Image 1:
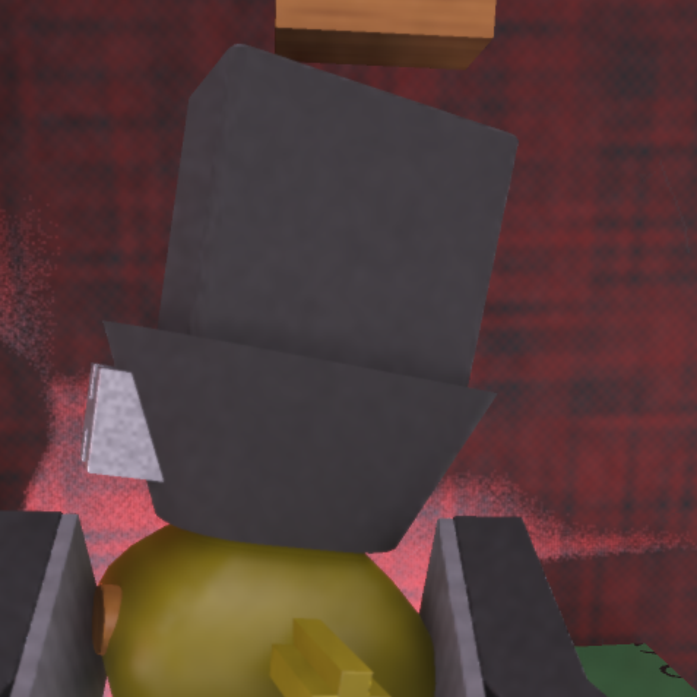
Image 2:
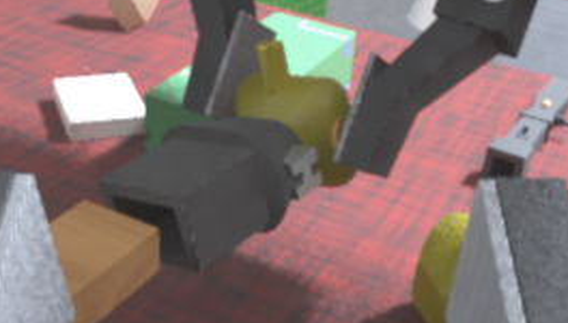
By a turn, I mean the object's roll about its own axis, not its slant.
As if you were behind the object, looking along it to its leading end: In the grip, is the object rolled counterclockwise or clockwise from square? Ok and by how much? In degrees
Clockwise, 18.3°
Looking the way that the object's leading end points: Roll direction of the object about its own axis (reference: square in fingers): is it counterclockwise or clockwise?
Clockwise
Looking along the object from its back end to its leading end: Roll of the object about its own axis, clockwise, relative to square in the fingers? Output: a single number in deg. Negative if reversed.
18.3
